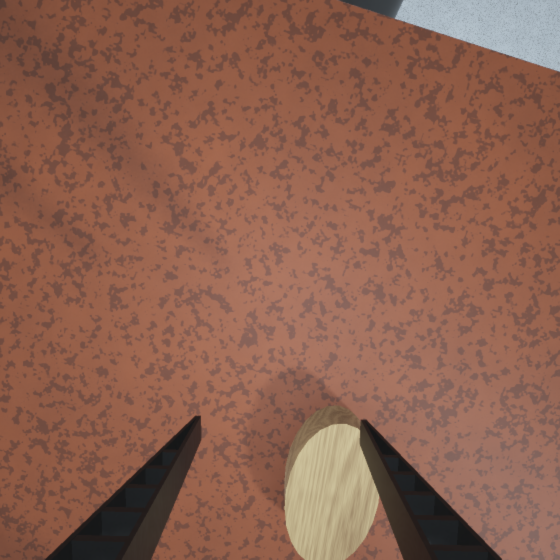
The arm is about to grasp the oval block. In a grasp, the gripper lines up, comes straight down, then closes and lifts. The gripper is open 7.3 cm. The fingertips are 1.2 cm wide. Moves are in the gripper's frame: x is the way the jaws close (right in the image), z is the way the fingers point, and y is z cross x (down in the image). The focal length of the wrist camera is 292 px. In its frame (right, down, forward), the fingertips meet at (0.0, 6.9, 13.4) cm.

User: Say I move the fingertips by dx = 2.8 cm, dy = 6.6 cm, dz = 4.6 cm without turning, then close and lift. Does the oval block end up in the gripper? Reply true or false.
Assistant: true
